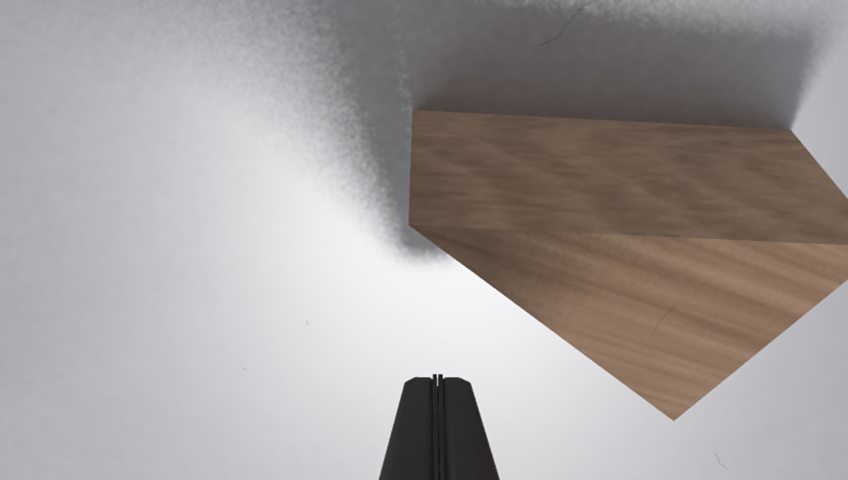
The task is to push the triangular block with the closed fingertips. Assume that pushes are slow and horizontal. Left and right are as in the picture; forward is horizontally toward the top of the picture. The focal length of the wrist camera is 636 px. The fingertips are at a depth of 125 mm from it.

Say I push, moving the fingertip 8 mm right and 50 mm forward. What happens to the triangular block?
It slides, and turns clockwise by about 25° (seen from above).

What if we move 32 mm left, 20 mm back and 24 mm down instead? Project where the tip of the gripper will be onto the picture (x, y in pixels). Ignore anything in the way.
[304, 355]

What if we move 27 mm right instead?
[576, 392]
